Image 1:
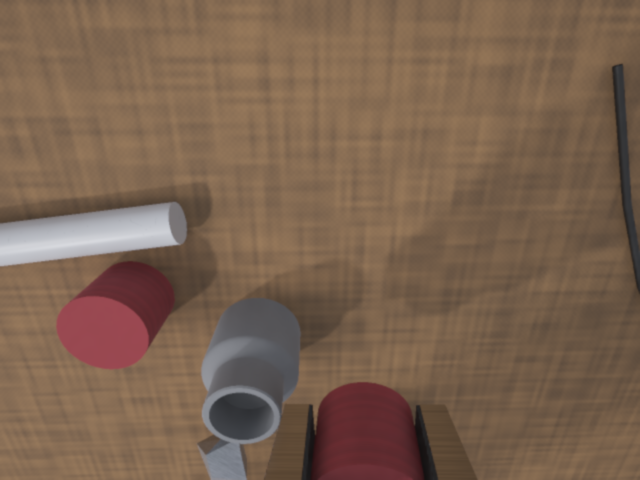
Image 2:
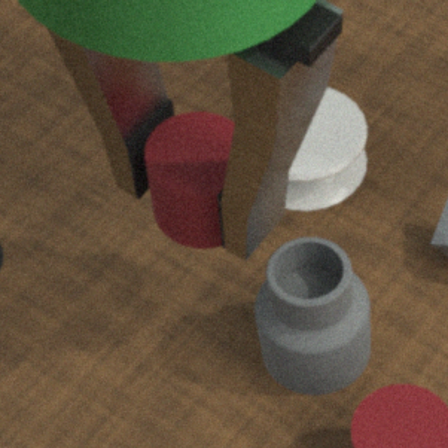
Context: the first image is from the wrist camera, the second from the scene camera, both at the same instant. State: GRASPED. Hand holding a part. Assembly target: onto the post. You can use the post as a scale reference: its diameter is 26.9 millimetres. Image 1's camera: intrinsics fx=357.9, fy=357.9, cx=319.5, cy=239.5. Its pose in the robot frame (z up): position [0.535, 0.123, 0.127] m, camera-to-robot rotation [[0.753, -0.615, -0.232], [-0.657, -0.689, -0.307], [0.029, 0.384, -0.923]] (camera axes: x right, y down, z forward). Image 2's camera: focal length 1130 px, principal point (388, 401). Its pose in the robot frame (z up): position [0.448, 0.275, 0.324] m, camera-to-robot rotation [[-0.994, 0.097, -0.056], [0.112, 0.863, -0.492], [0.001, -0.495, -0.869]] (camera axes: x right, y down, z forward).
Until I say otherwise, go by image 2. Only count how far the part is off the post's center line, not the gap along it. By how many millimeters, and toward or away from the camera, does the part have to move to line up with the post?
29.2 mm toward the camera.
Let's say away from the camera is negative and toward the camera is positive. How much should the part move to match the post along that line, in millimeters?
+29.2 mm
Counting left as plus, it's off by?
29.7 mm
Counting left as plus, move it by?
-29.7 mm
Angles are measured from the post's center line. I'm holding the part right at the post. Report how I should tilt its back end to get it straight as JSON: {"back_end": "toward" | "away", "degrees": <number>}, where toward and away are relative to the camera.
{"back_end": "away", "degrees": 5}
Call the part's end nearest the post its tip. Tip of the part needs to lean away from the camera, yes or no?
No
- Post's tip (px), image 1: (241, 417)
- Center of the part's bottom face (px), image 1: (364, 417)
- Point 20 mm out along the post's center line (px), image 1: (229, 475)
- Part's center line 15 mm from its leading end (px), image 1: (365, 459)
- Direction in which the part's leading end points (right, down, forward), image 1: [0.08, -0.38, 0.92]
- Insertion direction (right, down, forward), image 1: [-0.03, -0.38, 0.92]
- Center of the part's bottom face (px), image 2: (203, 208)
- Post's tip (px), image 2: (308, 270)
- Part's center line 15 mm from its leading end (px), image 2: (201, 179)
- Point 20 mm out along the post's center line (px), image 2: (304, 230)
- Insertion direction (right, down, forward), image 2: [0.00, 0.50, 0.87]
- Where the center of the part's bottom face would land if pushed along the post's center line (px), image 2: (204, 211)
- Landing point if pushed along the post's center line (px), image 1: (363, 412)
